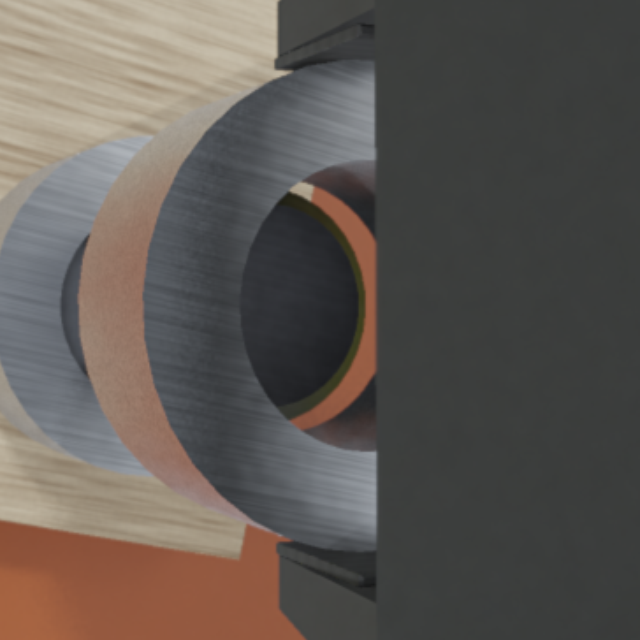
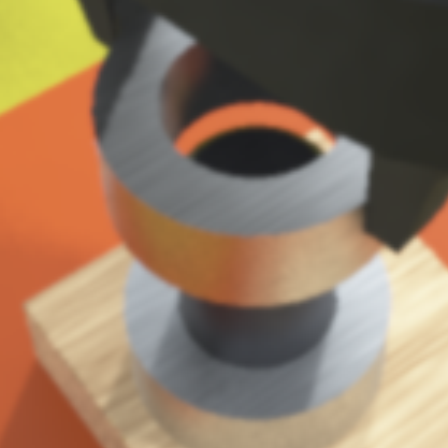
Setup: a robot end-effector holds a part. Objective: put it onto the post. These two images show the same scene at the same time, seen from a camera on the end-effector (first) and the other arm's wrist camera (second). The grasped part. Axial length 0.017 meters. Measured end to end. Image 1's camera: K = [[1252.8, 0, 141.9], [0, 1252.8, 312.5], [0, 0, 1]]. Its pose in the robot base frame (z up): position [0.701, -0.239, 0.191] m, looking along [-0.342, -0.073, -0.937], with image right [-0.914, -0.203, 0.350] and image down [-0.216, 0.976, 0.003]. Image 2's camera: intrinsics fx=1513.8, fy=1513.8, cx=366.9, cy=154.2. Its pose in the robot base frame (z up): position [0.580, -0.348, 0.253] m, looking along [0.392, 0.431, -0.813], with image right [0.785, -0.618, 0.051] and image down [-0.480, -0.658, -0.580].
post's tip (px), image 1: x=269, y=305
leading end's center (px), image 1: x=281, y=306
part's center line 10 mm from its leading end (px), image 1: x=331, y=306
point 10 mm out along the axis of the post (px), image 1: x=318, y=305
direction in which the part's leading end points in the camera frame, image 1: [-0.35, 0.00, 0.94]
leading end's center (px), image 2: x=255, y=175
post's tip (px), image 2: x=256, y=185
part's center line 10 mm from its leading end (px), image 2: x=255, y=131
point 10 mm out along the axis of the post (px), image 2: x=255, y=143
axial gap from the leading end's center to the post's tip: 2 mm
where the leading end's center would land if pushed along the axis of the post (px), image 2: x=256, y=185
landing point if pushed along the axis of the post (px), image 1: x=269, y=306

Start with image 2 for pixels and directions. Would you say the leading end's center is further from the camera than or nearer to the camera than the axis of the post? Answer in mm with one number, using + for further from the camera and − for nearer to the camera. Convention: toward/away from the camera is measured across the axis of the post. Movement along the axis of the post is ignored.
0

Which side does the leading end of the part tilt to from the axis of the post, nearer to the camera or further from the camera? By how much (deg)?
0°

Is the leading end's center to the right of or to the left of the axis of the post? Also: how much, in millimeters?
0 mm

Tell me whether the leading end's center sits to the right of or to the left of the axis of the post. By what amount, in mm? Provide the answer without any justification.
0 mm
